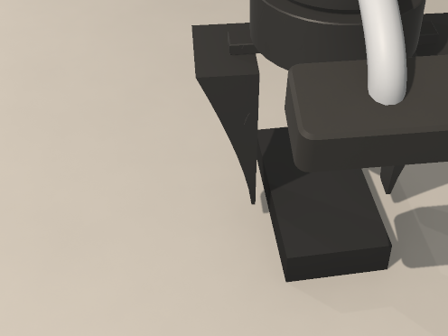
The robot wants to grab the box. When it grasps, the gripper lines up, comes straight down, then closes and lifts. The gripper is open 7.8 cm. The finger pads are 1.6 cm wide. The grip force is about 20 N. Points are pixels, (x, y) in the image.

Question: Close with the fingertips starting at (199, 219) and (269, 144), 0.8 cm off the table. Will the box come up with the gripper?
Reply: No
